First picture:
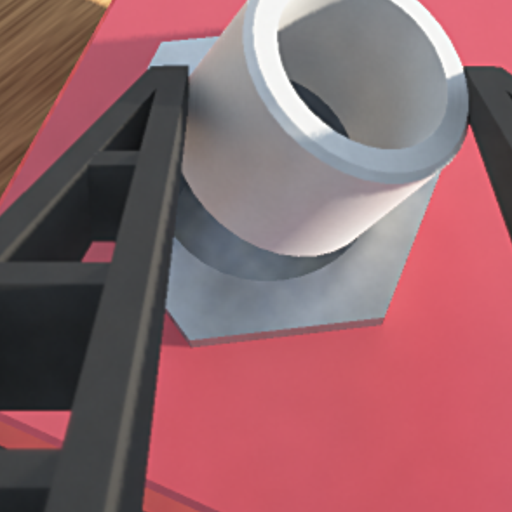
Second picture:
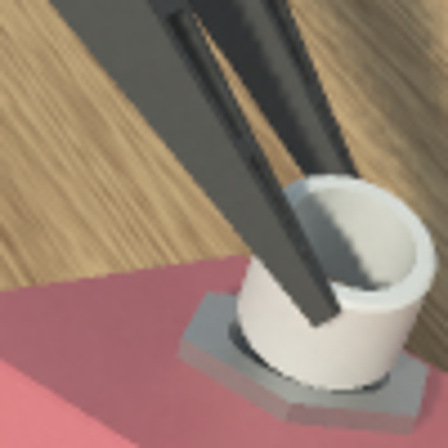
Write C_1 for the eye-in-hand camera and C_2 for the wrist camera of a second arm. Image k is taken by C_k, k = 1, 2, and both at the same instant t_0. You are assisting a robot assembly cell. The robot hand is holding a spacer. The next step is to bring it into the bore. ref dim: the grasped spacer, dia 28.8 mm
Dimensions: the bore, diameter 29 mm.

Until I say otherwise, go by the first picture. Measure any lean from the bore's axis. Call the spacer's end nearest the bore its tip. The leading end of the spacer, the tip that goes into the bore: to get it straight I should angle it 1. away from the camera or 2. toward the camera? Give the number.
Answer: 1
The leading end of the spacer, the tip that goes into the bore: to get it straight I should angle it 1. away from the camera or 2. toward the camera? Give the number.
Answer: 1
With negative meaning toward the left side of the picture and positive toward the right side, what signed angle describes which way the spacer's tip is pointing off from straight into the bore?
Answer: -24.9°
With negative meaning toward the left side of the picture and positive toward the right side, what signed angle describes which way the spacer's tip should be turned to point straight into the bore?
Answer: +24.9°
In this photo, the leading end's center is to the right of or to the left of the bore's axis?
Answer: right
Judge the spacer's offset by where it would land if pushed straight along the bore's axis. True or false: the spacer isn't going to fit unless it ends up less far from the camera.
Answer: True
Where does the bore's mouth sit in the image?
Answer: (266, 172)
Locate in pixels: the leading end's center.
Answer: (280, 148)
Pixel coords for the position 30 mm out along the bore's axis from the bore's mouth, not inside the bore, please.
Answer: (269, 66)
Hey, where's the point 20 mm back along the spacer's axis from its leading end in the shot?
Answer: (361, 66)
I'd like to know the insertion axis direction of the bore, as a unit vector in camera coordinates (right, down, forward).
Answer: [-0.01, 0.42, 0.91]
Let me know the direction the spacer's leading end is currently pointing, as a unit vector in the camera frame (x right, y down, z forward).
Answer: [-0.43, 0.48, 0.76]
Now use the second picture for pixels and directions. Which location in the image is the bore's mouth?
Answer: (310, 352)
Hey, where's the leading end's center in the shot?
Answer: (321, 322)
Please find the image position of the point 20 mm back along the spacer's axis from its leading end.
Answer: (352, 242)
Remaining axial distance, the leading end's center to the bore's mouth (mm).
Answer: 6.5 mm
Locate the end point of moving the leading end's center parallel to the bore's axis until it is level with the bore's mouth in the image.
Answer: (310, 356)
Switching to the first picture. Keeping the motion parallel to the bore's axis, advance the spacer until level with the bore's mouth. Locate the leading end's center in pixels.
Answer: (279, 167)
